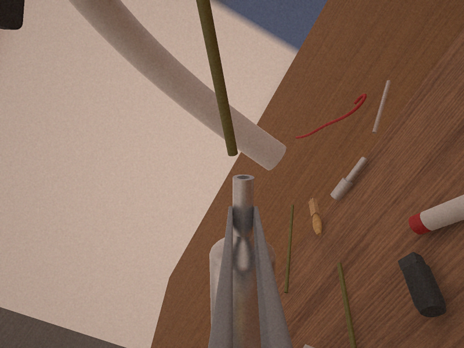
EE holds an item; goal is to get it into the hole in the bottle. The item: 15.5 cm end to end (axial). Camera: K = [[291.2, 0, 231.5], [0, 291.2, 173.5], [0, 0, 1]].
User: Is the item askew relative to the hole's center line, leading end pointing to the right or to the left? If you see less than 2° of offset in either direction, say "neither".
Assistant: Right
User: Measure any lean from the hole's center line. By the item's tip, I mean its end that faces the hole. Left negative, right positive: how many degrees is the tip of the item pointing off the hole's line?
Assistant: 9°
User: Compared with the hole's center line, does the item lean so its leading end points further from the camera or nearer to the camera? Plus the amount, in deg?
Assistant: 19° further
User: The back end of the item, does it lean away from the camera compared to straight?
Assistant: No
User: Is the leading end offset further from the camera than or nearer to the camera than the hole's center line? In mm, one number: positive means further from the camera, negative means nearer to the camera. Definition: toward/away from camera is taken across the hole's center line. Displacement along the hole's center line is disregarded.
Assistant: 6.5
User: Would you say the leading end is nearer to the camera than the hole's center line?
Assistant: No
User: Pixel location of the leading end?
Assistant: [232, 153]
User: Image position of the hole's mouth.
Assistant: [243, 177]
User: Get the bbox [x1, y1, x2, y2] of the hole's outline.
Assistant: [236, 175, 249, 179]
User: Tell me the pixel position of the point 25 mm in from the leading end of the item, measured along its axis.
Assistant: [224, 108]
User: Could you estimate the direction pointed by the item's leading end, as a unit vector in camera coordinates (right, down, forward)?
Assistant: [0.17, 0.82, 0.55]
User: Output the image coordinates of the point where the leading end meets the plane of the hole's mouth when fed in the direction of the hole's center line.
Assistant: [232, 173]
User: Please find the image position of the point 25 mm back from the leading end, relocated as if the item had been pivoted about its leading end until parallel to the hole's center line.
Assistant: [233, 104]
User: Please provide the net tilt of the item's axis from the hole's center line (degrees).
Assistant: 21
